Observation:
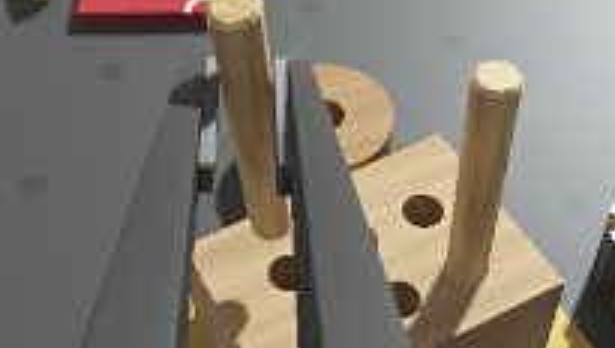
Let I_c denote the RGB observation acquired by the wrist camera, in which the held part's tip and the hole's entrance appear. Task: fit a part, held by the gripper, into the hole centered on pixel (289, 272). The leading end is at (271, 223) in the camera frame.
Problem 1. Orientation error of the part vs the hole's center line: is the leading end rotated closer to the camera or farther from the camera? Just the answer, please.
Farther
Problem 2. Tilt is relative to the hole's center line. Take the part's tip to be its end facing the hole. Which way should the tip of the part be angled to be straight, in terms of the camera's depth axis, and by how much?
Toward the camera, 8.7°
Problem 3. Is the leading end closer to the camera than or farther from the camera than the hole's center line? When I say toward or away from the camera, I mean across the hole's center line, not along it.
Farther
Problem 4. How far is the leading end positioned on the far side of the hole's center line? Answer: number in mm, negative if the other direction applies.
4.3
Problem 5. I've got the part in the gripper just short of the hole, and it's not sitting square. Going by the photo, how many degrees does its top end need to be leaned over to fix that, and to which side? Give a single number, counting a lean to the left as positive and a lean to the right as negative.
-2.4°
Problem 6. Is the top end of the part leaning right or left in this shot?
Left.
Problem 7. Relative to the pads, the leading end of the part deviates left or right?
Right
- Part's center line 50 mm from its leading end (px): (239, 44)
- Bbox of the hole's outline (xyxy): [267, 254, 310, 291]
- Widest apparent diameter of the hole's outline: 43 px
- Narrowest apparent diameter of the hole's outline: 36 px
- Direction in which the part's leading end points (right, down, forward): [0.11, 0.54, 0.84]
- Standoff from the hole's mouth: 8.4 mm
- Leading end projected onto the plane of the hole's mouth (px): (273, 252)
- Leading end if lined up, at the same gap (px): (287, 244)
